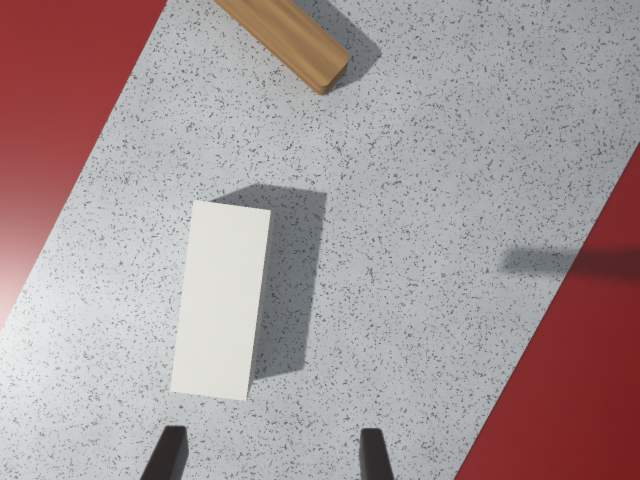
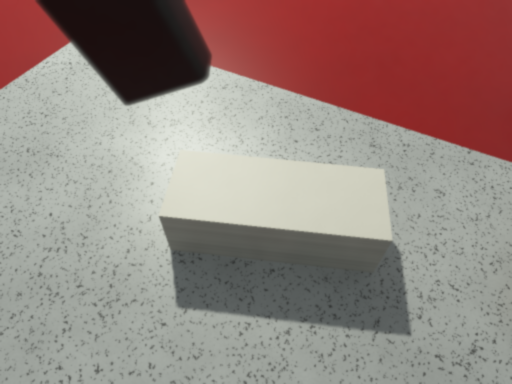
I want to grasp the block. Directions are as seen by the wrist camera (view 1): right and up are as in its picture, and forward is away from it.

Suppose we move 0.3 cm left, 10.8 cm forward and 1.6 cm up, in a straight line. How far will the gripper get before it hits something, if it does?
About 10.5 cm

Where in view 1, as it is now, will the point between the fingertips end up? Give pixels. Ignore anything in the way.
(288, 322)

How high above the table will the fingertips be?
2.6 cm
